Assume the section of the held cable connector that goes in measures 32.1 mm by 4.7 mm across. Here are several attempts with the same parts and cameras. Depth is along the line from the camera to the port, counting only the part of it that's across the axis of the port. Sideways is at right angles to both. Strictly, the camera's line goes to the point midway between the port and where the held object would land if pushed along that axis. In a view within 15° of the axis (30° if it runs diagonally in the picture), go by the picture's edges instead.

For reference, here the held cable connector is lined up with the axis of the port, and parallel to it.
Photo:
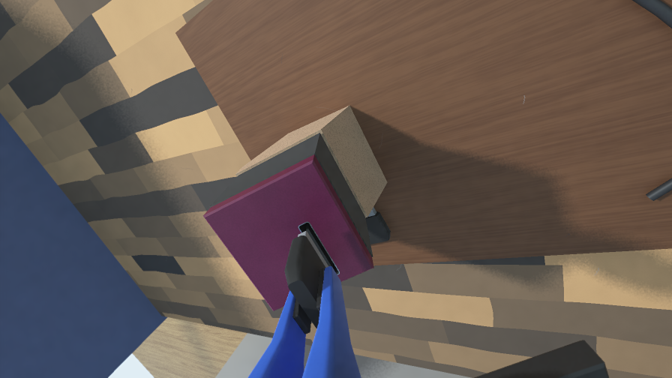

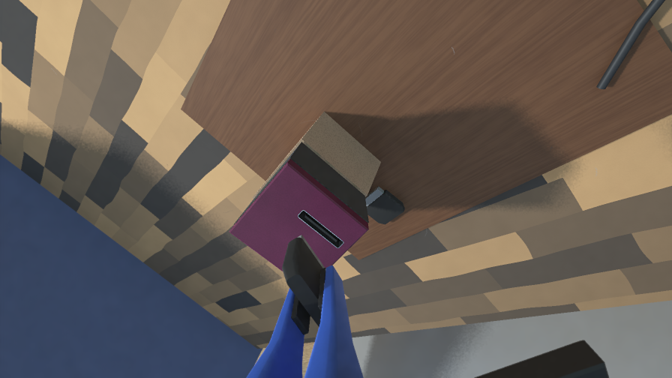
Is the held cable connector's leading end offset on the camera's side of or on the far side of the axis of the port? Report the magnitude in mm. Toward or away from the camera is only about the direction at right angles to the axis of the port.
Camera's side, 5.3 mm

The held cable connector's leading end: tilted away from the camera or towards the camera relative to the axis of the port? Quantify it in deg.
Away, 5.6°

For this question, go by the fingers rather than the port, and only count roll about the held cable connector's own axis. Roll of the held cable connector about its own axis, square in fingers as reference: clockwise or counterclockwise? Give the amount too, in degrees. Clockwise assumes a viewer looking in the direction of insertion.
Counterclockwise, 4.3°

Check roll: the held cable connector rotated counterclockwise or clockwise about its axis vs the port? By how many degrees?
Clockwise, 17.2°

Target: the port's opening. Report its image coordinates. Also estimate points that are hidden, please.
(320, 229)

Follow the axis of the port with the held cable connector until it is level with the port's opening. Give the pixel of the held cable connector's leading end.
(323, 222)

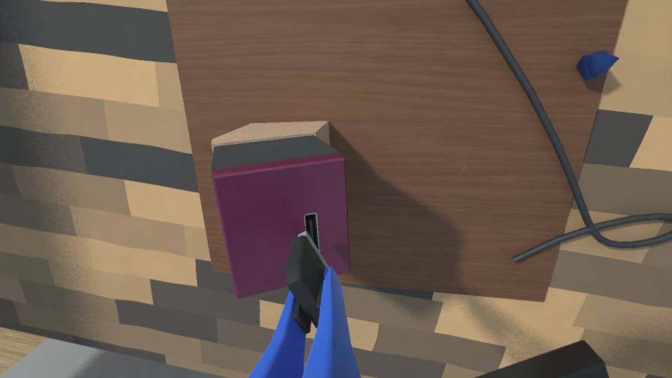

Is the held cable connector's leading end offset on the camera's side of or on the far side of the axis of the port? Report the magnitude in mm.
Far side, 2.1 mm

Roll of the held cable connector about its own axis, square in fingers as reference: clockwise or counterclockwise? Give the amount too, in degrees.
0.0°

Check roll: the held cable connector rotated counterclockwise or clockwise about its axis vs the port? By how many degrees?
Counterclockwise, 24.5°

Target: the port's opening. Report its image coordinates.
(313, 244)

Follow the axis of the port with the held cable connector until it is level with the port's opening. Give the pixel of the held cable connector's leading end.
(313, 248)

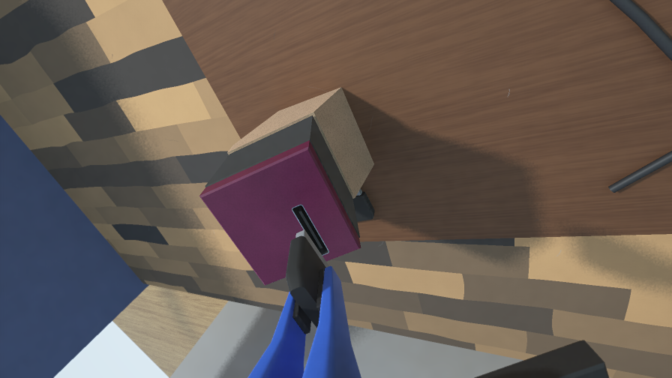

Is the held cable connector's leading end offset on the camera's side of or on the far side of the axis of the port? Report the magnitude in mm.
Far side, 0.8 mm

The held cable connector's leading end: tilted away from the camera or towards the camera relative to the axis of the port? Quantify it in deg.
0.0°

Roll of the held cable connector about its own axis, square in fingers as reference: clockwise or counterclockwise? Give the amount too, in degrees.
0.0°

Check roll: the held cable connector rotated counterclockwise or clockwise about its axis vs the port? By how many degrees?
Counterclockwise, 3.0°

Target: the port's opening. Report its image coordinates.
(311, 231)

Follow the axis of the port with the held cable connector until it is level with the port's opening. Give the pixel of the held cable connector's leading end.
(317, 232)
